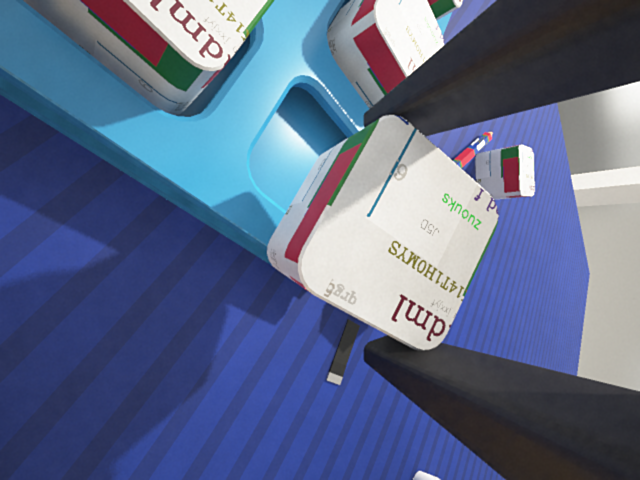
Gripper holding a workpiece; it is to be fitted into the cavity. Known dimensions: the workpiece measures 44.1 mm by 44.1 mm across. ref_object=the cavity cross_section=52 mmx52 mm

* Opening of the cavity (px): (321, 163)
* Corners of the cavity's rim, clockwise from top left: (304, 68), (376, 157), (337, 249), (240, 171)
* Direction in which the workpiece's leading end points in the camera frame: [-0.35, -0.05, 0.94]
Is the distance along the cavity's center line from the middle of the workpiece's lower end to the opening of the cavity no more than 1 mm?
No
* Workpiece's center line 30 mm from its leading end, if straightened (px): (427, 231)
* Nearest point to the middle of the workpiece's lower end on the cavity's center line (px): (359, 151)
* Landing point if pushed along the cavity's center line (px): (309, 234)
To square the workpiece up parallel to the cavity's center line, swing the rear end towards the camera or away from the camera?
Away
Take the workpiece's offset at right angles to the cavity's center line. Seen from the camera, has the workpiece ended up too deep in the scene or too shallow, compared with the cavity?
Too shallow
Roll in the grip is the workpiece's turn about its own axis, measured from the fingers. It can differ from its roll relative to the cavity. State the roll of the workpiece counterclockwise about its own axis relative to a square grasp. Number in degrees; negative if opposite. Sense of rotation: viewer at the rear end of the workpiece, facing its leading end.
-30
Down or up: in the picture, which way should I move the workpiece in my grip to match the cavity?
up
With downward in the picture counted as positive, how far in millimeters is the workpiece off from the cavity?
+27.4 mm
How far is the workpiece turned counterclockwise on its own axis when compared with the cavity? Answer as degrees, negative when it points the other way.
2
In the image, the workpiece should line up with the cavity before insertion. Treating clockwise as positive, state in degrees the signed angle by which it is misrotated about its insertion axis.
-2°
